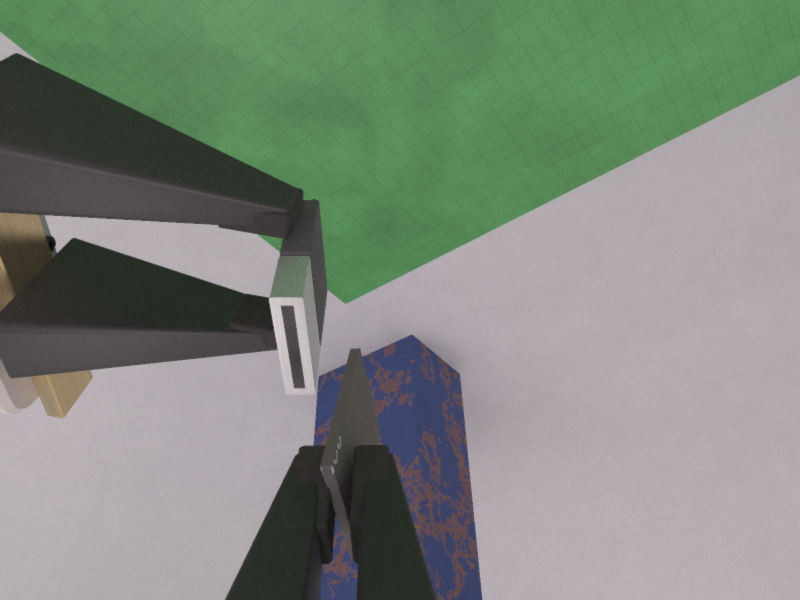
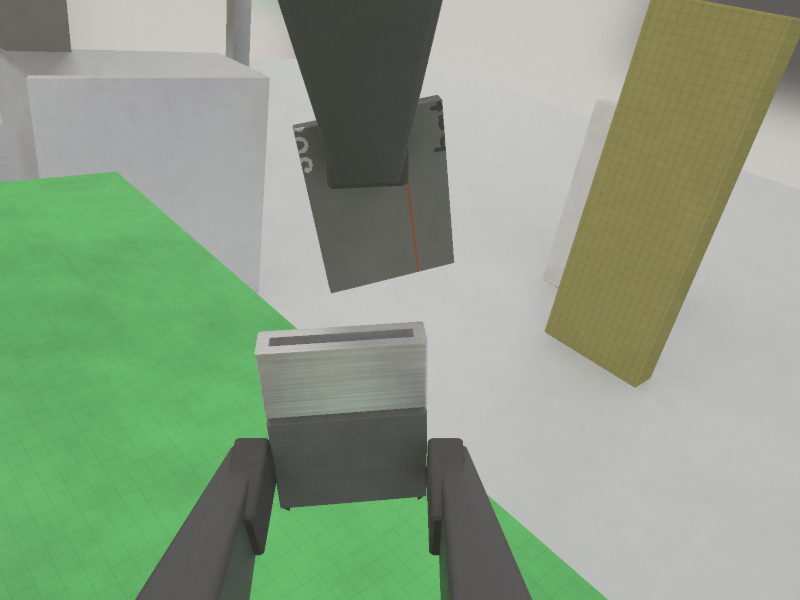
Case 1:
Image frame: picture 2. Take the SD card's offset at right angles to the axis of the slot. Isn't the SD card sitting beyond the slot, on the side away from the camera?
Yes

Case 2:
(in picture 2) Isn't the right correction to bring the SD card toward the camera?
Yes

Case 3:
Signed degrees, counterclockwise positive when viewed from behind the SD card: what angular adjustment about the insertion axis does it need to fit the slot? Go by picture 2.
-9

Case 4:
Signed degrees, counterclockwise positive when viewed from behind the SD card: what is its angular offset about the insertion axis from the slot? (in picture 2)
+9

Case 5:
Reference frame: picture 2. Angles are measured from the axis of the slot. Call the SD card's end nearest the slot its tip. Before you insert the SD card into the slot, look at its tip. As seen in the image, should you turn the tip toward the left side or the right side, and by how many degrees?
The left side, 6 degrees

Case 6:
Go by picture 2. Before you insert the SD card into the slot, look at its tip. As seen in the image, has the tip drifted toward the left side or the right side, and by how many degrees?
The right side, 6 degrees

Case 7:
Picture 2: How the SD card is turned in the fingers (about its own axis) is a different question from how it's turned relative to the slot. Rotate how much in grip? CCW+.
-9°

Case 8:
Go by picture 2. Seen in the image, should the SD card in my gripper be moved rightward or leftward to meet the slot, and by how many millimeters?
Leftward, 10 mm

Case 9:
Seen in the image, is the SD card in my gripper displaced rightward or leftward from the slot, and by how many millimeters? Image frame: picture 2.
Rightward, 10 mm

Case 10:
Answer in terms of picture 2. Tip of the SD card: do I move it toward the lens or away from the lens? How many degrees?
Toward the lens, 6°
